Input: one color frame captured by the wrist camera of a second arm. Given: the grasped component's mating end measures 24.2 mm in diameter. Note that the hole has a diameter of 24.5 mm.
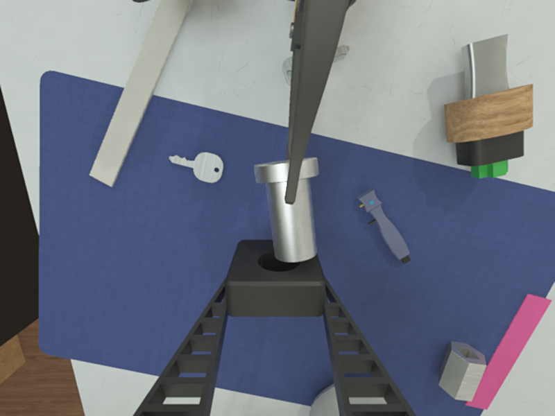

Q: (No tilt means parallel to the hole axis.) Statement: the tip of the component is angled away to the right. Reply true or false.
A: true
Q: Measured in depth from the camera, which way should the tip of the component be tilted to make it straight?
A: Away from the camera
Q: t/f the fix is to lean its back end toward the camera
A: true
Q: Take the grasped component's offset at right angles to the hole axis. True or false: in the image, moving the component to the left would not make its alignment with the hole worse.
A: True
